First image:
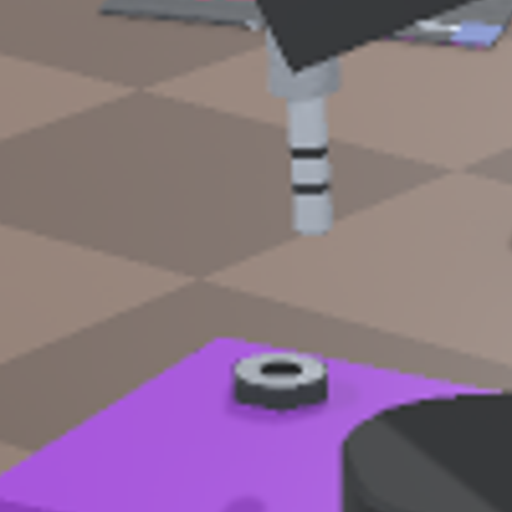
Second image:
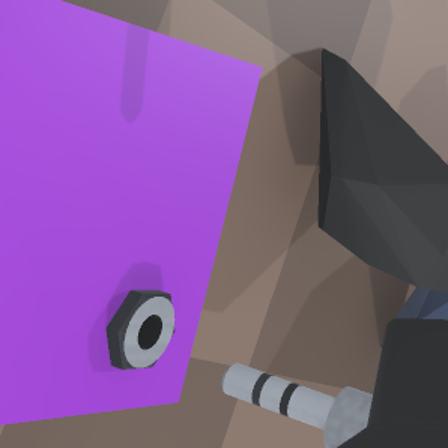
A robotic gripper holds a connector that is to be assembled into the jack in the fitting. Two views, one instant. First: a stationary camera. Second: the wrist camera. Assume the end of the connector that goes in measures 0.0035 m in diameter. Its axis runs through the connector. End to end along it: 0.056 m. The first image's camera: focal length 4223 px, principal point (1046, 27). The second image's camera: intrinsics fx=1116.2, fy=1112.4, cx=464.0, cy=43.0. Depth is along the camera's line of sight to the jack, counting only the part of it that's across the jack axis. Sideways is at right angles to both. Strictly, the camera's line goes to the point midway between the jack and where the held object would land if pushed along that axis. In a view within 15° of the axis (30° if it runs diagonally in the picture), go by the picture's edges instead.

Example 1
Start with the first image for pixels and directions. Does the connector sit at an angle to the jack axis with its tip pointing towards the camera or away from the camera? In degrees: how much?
5° towards

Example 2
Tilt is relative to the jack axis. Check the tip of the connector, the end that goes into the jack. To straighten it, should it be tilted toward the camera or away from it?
Away from it

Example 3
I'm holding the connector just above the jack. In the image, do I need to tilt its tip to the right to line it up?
No

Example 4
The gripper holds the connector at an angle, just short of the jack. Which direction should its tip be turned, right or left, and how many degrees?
Left, 5 degrees
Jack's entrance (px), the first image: (280, 369)
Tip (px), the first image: (314, 233)
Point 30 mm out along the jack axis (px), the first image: (286, 72)
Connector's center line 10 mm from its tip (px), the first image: (308, 131)
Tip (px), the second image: (227, 376)
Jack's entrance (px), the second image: (149, 332)
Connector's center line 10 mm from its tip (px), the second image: (306, 405)
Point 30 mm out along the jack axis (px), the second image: (364, 404)
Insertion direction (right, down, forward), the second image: [-0.89, -0.15, 0.43]
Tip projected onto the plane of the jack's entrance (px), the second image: (132, 343)
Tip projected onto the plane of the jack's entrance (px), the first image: (311, 370)

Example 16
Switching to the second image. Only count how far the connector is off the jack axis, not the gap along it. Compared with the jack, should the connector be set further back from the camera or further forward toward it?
Further back
